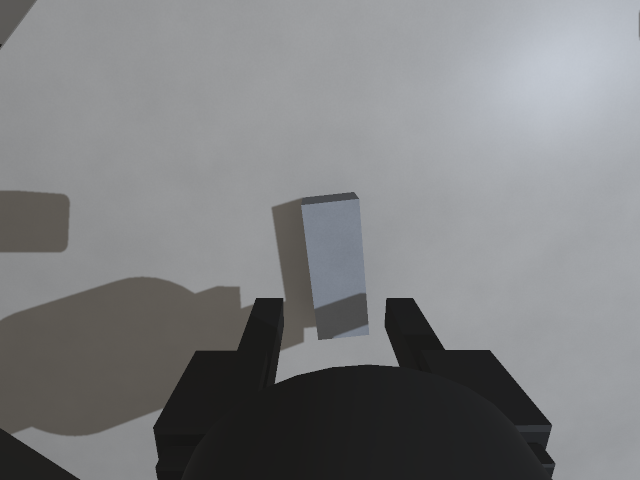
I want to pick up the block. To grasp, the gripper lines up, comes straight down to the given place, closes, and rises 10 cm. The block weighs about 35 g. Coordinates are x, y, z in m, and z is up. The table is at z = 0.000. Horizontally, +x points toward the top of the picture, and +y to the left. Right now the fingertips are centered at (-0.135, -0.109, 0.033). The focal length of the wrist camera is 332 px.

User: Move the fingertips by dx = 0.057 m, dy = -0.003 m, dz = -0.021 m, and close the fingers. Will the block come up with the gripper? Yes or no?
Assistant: No

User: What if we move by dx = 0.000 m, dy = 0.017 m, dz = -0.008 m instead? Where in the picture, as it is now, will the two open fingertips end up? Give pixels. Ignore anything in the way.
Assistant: (250, 303) and (346, 303)

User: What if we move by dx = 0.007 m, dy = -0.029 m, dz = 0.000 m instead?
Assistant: (347, 297) and (449, 297)

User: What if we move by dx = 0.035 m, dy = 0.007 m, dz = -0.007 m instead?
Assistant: (266, 234) and (370, 235)

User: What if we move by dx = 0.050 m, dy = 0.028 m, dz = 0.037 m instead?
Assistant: (177, 228) and (329, 229)

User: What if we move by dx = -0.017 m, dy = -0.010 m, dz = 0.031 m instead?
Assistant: (303, 388) and (423, 388)

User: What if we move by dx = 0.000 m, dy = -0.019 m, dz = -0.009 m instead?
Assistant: (325, 301) and (420, 301)
